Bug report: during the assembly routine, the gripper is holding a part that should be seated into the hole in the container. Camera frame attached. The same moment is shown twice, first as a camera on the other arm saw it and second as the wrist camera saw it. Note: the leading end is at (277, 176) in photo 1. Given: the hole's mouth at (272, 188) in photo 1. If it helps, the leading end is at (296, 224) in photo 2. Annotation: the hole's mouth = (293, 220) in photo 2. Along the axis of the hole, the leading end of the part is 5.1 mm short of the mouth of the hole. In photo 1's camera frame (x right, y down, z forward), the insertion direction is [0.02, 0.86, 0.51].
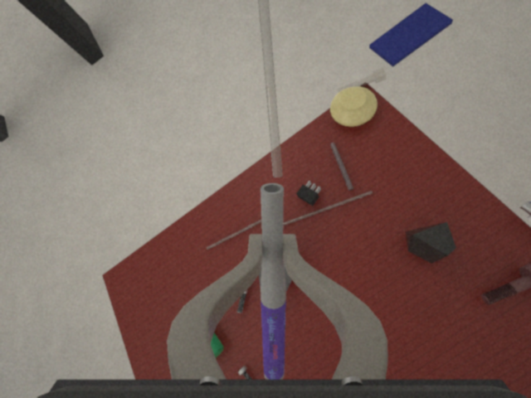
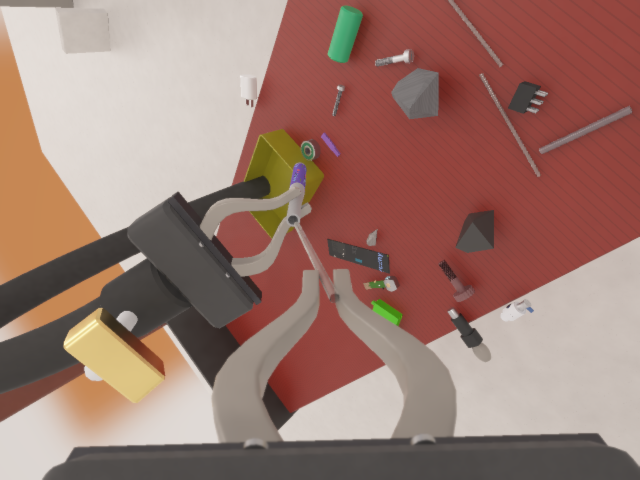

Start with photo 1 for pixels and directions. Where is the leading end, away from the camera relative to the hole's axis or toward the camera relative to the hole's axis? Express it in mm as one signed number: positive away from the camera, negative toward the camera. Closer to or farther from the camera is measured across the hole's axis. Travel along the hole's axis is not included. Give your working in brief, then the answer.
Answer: Photo 1: leading end at (277, 176), hole at (272, 188)
Photo 2: leading end at (296, 224), hole at (293, 220)
Let g be the gap along the axis, d the offset away from photo 1's camera, and s the offset to the right in photo 1
s ≈ 2.6 mm
In photo 1 it looks 5.3 mm out along the axis: 0.88 g + 0.48 d - 0.01 s = 5.3
In photo 2 it looks 3.1 mm across the axis (right is positive): 0.78 d + 0.62 s = 3.1
Solving: g = 5.0 mm, d = 1.9 mm
So: +1.9
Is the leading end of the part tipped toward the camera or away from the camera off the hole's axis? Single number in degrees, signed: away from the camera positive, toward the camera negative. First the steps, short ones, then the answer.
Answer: If it were straight, the part would be seen about 64° from end-on
It's seen about 77° from end-on
Its rear end leans 77 - 64 = 13° away from the camera, so its leading end points toward the camera
So: -13
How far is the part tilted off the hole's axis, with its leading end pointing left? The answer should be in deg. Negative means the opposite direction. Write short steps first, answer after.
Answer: Leading end at (277, 176)
50 mm back along its center line: (267, 52)
If it were straight, that would be at (278, 49)
The difference has a component of 10.6 px left
At about 2.68 px/mm, that's 10.6 / 2.68 = 4.0 mm
Its rear end leans asin(4.0 / 50) = 5° that way, so its leading end points right
So: -5
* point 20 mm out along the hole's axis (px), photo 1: (271, 145)
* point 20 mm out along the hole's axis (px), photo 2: (291, 231)
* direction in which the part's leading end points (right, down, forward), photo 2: [-0.18, -0.26, 0.95]
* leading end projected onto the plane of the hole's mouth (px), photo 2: (297, 221)
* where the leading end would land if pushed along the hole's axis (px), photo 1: (277, 186)
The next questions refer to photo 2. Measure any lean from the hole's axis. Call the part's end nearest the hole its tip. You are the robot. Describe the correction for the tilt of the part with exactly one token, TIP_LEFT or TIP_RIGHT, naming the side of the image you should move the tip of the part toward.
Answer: TIP_RIGHT
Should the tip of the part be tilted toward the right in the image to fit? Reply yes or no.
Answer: yes
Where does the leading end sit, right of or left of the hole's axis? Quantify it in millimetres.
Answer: right, 3.0 mm
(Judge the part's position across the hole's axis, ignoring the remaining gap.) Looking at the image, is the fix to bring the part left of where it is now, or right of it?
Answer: The fix is to bring it left.
